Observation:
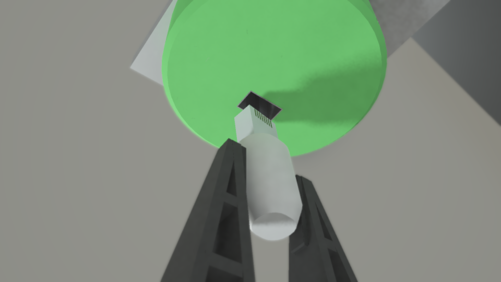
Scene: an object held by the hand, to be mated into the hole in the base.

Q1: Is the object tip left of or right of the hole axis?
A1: left
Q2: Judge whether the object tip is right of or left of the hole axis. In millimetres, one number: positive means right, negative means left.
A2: -1.7
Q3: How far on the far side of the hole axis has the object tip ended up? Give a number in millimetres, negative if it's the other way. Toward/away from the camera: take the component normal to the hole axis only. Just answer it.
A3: 0.0
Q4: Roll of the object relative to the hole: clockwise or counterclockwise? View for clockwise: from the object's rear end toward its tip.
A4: clockwise
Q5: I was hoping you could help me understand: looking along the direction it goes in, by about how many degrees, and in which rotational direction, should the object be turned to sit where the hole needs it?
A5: 9° counterclockwise
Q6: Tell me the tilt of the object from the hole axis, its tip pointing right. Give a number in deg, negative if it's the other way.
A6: -6
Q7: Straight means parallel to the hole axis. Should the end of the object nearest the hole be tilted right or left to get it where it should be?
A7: right
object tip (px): (254, 120)
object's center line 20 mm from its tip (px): (262, 165)
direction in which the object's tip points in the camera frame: [-0.10, -0.68, 0.73]
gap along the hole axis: 6.1 mm
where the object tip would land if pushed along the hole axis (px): (254, 108)
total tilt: 6 degrees
